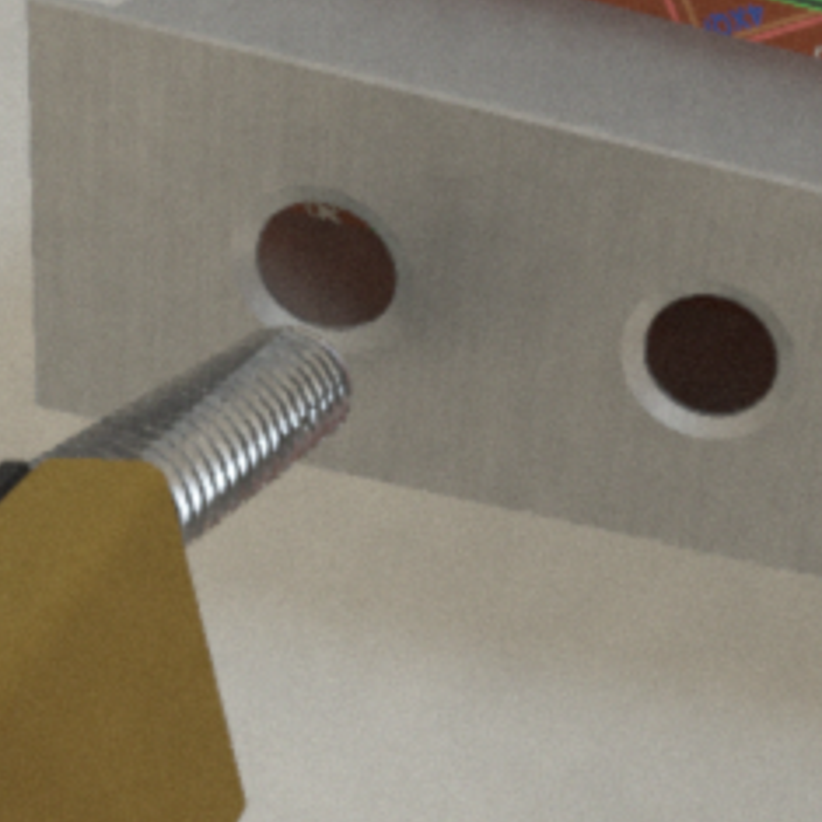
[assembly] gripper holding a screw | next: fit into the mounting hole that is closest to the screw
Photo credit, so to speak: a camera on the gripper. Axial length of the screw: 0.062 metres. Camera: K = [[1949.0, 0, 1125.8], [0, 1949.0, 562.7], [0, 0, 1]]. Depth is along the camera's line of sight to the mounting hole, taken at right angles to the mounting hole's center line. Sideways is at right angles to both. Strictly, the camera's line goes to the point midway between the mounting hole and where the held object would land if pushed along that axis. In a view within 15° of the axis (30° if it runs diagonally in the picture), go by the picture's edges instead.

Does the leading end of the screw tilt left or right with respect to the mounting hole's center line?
Right
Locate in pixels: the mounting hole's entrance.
(322,271)
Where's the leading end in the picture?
(293,384)
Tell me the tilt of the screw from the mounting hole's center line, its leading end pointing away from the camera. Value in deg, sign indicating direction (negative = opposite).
7
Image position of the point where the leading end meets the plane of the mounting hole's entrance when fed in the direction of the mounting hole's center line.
(330,341)
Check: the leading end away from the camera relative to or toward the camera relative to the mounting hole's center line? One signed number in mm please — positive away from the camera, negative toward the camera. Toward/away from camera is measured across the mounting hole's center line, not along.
4.6
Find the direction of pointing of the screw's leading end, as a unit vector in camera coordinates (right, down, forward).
[-0.01, -0.35, 0.94]
